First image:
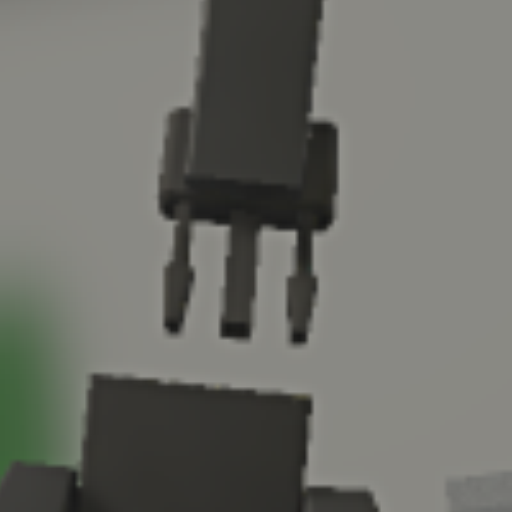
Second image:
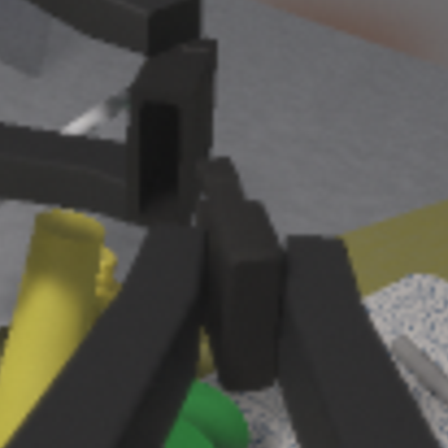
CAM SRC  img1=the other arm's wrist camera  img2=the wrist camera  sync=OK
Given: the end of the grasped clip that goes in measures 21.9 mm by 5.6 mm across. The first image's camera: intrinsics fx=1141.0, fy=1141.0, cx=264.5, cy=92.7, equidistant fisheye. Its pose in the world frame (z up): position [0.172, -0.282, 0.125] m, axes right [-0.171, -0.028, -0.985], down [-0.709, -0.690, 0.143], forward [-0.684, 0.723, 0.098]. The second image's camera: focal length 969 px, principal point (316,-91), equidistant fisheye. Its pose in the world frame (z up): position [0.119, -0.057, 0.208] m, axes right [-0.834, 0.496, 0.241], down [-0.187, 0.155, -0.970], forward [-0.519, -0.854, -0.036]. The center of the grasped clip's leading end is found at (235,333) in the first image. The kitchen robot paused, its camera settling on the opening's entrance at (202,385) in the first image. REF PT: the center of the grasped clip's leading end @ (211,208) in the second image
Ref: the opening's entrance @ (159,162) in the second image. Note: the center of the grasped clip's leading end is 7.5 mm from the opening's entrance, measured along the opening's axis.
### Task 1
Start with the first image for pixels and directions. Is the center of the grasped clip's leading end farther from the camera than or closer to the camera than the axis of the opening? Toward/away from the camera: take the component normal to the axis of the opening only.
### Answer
farther
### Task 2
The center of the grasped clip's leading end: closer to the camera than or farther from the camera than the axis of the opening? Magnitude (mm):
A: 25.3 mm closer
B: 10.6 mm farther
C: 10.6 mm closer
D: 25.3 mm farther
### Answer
B
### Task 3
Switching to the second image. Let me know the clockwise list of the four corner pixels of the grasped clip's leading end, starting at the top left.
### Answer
(196,158), (230,157), (226,255), (193,257)
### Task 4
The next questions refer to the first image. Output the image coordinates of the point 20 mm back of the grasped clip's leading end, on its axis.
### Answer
(246,205)
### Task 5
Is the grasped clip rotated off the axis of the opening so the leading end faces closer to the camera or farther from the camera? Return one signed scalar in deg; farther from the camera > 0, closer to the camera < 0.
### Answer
-19
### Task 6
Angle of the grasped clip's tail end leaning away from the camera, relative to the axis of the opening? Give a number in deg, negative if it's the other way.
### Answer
19
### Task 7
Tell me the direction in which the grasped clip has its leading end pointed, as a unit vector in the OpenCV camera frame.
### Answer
[-0.07, 0.84, -0.54]
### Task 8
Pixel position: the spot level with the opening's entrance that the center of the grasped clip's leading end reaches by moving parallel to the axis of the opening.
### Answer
(230,387)
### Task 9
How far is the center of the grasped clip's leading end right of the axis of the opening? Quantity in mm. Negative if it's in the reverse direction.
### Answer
3.7
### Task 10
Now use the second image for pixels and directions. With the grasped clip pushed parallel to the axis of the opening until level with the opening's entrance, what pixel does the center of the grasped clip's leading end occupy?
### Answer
(218,186)
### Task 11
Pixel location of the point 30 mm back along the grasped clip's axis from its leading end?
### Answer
(248,314)
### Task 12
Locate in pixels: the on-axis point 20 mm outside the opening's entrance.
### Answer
(133,221)
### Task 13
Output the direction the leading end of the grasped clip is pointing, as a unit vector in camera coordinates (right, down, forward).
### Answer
[-0.27, -0.24, 0.93]
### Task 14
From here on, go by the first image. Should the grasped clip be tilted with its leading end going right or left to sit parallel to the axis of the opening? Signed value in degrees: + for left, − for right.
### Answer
1
